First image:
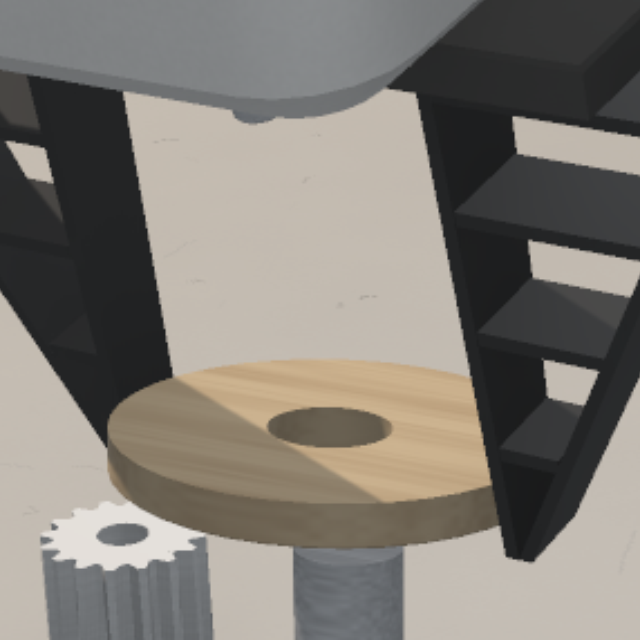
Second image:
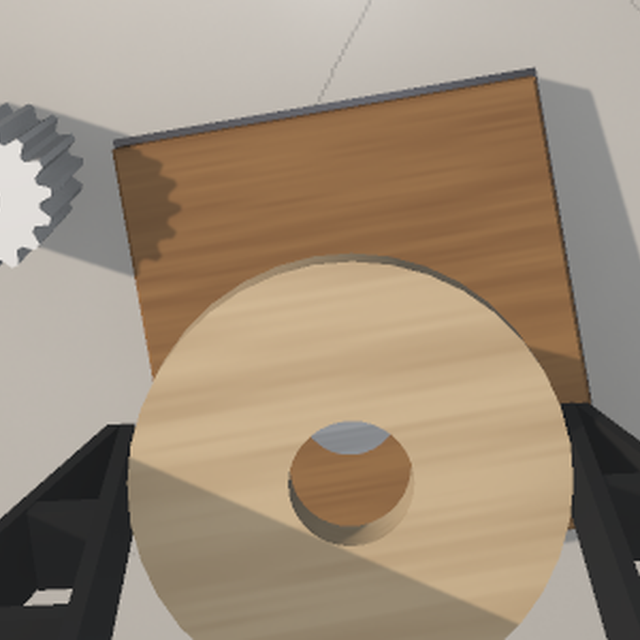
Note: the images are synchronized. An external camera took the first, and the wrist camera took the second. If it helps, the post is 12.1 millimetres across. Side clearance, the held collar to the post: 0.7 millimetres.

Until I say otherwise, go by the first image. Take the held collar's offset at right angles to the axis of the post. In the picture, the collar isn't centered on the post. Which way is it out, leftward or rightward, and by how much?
Leftward, 2.0 mm

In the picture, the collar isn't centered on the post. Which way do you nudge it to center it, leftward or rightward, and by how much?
Rightward, 2.0 mm

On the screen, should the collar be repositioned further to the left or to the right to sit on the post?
It should be repositioned further to the right.

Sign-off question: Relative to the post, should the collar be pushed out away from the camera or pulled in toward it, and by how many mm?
Out away from the camera, 3.1 mm

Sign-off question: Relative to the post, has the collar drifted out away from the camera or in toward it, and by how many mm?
In toward the camera, 3.1 mm

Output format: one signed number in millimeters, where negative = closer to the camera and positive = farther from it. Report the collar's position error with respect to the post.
-3.1
